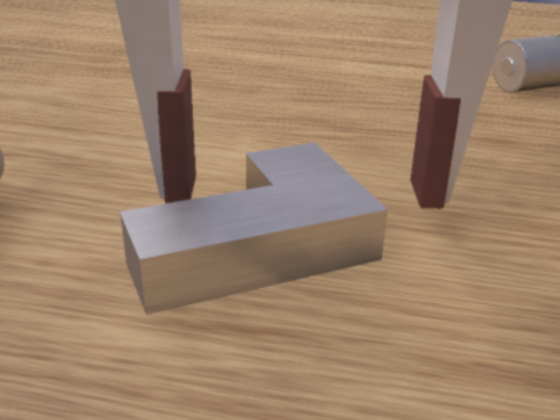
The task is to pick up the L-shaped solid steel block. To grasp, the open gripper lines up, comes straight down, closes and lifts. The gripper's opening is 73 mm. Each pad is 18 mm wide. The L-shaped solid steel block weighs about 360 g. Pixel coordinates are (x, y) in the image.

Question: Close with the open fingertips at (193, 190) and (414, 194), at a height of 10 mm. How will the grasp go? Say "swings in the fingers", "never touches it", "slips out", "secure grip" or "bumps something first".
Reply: secure grip
